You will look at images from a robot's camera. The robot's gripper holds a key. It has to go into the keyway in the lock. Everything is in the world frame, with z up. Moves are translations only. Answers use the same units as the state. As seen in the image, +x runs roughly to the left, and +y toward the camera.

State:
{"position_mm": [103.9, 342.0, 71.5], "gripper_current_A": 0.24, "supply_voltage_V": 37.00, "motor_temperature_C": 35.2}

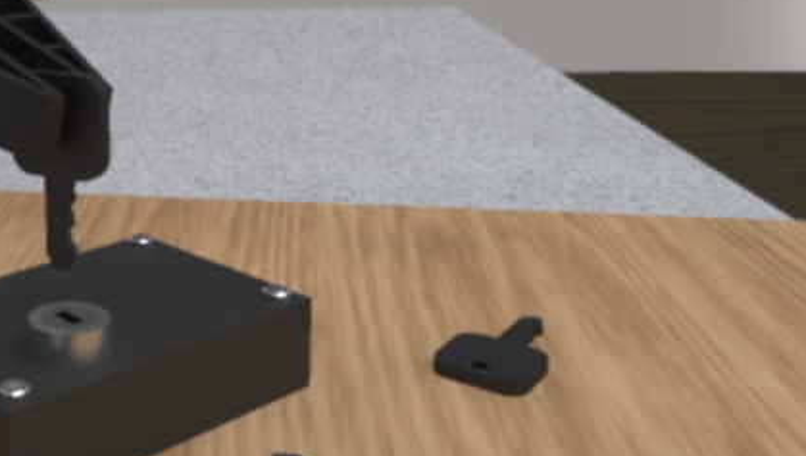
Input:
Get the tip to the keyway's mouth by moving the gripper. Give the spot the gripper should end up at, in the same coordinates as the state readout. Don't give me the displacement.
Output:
[103.0, 343.2, 61.2]
